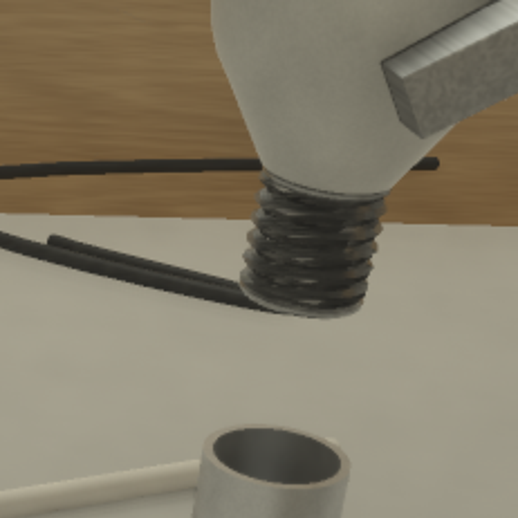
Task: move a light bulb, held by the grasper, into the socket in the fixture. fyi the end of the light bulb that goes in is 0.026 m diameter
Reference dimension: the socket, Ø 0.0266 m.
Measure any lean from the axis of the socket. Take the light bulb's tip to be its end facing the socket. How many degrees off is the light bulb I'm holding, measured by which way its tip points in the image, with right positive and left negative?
-2°
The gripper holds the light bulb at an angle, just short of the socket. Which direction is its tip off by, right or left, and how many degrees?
Left, 2 degrees
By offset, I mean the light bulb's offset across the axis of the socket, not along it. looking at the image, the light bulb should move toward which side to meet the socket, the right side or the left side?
the right side
